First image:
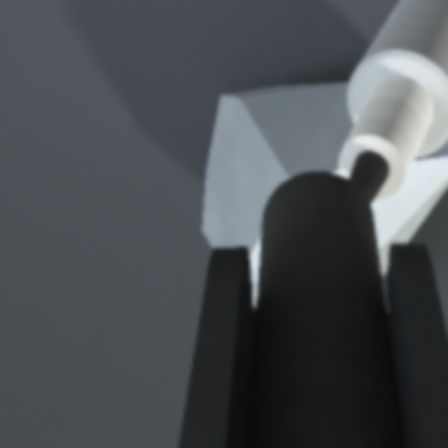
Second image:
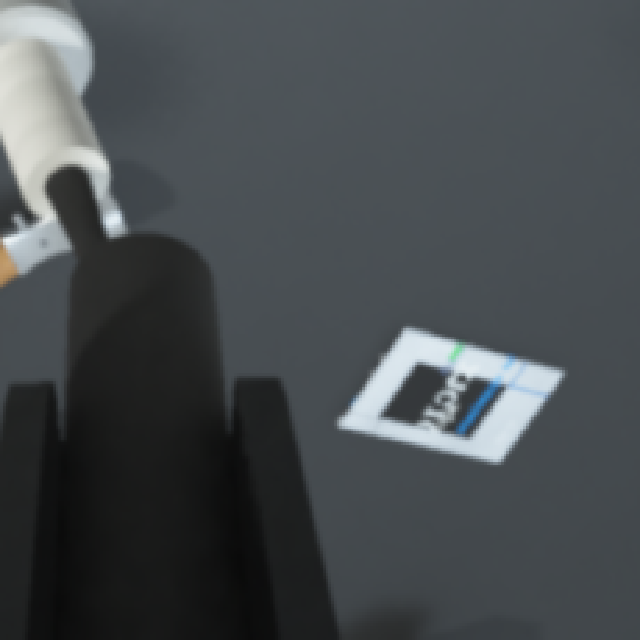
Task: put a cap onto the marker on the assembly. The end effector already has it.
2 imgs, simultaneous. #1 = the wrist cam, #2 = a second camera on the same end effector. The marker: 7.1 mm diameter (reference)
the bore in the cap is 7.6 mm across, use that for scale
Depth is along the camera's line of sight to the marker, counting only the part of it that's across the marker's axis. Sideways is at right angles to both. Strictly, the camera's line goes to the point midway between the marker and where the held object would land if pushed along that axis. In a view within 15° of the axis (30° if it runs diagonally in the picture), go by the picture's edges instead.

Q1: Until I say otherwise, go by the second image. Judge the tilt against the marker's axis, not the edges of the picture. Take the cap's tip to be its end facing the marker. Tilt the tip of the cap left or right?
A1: Left
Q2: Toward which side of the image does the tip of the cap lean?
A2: Right
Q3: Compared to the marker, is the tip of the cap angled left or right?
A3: Right.
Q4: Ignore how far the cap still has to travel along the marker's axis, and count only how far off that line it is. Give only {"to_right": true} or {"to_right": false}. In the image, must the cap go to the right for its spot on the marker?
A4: {"to_right": false}
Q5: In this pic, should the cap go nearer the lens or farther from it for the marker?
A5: Nearer
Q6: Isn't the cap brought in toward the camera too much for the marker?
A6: No
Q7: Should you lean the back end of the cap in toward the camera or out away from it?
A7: away
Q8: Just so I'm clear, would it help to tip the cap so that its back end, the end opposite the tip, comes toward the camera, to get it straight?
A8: No
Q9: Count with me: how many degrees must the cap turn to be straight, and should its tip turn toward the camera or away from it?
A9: 6.0 degrees, toward the camera.
